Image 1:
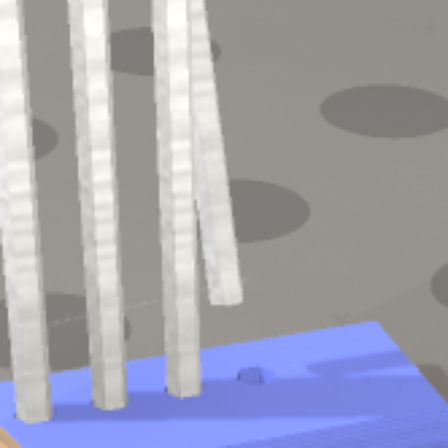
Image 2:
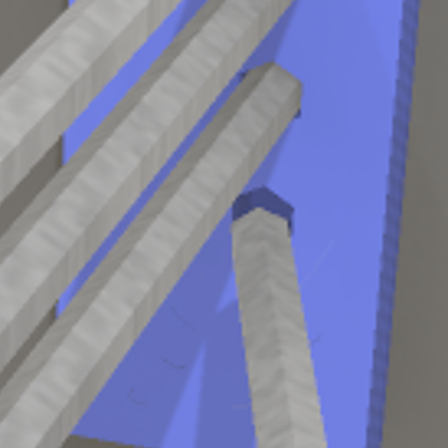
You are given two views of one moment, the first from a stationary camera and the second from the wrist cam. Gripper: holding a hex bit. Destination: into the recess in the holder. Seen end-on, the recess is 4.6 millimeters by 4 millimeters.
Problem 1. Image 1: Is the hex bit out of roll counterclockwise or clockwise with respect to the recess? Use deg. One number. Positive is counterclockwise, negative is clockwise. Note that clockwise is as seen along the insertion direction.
6

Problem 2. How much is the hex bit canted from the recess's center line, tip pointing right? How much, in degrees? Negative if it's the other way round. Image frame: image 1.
7

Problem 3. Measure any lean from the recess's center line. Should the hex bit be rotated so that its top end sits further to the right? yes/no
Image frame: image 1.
yes

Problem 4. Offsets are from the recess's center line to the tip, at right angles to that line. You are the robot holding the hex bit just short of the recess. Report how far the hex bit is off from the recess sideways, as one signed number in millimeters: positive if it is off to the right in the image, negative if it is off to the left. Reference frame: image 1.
-3 mm

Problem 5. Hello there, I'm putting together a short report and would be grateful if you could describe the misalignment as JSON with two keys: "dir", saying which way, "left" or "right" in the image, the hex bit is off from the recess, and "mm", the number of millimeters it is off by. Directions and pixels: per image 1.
{"dir": "left", "mm": 3}

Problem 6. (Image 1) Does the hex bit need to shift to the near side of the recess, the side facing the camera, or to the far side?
near

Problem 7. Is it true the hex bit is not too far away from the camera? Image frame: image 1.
No

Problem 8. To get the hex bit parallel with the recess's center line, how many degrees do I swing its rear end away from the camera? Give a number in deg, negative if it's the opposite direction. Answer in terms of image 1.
-17

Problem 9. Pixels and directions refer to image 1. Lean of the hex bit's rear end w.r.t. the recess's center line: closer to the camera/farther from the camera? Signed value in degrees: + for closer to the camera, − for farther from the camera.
-17
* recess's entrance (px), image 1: [255, 375]
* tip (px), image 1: [227, 303]
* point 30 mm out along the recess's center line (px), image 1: [253, 118]
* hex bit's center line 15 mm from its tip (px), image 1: [208, 165]
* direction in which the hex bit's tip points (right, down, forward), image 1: [0.10, 0.93, 0.36]
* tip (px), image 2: [259, 235]
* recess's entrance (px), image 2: [262, 219]
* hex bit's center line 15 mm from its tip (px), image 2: [275, 339]
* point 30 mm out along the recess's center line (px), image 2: [126, 419]
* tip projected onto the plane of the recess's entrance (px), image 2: [292, 186]
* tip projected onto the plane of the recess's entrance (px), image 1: [228, 371]
